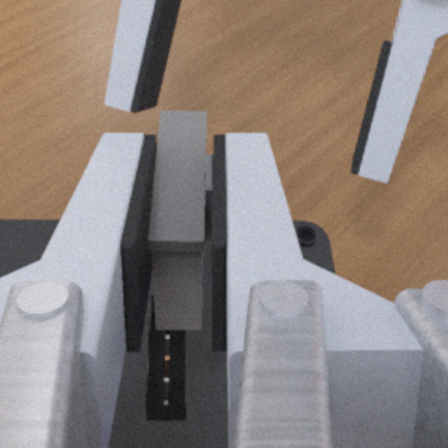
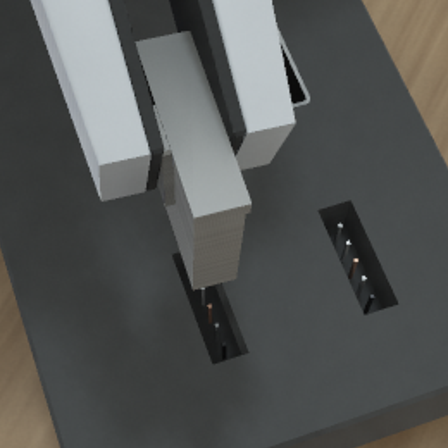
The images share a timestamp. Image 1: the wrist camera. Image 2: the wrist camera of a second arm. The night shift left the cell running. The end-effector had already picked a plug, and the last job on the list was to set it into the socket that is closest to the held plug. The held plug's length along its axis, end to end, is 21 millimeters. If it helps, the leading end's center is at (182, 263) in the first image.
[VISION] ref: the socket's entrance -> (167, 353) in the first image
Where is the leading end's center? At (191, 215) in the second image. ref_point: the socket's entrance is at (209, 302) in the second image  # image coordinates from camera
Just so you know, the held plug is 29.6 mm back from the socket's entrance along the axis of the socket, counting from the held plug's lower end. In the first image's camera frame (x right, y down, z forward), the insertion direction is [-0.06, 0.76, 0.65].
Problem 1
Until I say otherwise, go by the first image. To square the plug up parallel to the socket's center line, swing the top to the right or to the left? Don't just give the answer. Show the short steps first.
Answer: Leading end at (182, 263)
20 mm back along its center line: (180, 176)
If it were straight, that would be at (184, 182)
The difference has a component of 4.6 px to the left
At about 6.98 px/mm, that's 4.6 / 6.98 = 0.7 mm
Its top leans asin(0.7 / 20) = 2° that way, so its leading end points to the right
Answer: Right
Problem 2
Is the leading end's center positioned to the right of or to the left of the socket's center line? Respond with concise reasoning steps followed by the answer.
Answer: Leading end at (182, 263), socket at (167, 353)
Gap along the axis ≈ 29.6 mm
Pushed straight in, it lands at (178, 355)
Its miss has a component of 11.7 px to the right
Scale that way ≈ 5.36 px/mm
Offset = 11.7 / 5.36 = 2.2 mm
Answer: Right
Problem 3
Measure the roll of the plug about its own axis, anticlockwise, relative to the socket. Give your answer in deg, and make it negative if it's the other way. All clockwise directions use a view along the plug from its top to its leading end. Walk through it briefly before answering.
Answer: Across its leading end, its midline runs from (161, 263) to (202, 263)
Matched to the socket, that would run from (161, 264) to (202, 263)
So it's rolled about 2° clockwise
Answer: -2
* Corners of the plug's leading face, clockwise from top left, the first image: (165, 206), (204, 206), (201, 330), (156, 330)
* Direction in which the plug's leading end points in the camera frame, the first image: [-0.03, 0.79, 0.61]
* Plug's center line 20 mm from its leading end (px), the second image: (191, 128)
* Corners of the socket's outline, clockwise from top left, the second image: (171, 254), (206, 243), (249, 352), (212, 364)
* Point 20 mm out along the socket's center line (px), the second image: (207, 247)
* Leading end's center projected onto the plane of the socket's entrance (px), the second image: (198, 304)
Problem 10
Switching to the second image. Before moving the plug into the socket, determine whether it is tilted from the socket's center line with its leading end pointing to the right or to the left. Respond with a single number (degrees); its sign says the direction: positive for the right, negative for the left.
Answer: -3
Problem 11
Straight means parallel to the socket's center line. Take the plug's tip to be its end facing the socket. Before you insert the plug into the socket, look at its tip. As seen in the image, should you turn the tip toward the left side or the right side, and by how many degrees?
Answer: The right side, 3 degrees
